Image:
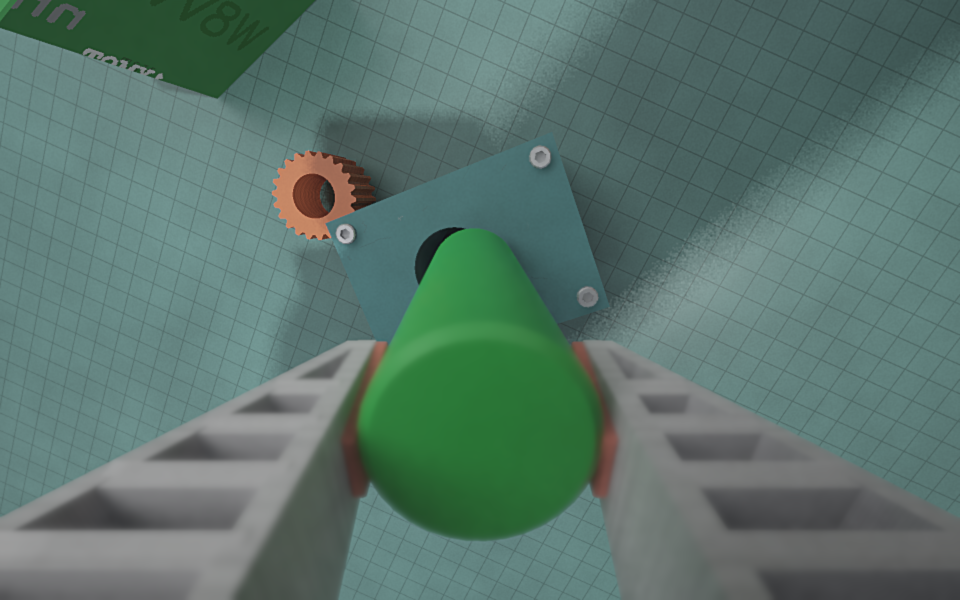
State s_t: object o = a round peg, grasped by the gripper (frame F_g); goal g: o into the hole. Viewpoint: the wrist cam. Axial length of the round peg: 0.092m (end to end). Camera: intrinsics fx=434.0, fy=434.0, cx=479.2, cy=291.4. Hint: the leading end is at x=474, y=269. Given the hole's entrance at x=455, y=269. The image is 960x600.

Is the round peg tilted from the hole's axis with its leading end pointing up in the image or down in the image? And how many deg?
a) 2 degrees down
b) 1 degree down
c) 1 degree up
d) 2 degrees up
d

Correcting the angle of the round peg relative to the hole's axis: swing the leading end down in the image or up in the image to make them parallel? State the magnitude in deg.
Down, 2 degrees

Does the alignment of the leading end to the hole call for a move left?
Yes

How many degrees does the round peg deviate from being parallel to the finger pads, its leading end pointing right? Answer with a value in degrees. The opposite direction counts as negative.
-1

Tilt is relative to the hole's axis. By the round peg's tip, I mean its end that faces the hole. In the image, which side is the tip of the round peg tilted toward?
Left

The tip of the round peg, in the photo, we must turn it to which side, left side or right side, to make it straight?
right

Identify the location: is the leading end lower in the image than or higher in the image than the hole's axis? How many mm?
Higher, 0.3 mm

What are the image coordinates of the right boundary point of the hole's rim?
x=496, y=269

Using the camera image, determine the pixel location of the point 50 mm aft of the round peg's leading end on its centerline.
x=476, y=318

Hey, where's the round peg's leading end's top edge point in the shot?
x=474, y=232

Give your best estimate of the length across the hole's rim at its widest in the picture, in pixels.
83 px

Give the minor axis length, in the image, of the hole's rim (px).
80 px

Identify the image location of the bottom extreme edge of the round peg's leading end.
x=474, y=305

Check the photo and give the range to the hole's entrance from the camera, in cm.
13.7 cm

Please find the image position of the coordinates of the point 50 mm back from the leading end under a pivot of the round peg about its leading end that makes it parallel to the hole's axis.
x=446, y=310

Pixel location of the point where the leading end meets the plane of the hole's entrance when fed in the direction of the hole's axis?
x=474, y=268
